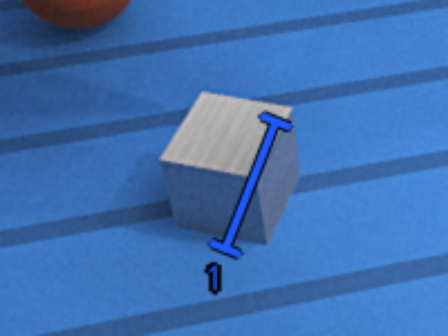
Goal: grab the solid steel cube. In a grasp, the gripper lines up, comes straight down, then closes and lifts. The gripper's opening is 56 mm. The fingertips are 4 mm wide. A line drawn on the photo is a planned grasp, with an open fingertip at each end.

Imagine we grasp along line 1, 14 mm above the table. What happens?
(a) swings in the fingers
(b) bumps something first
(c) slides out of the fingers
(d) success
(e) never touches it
d
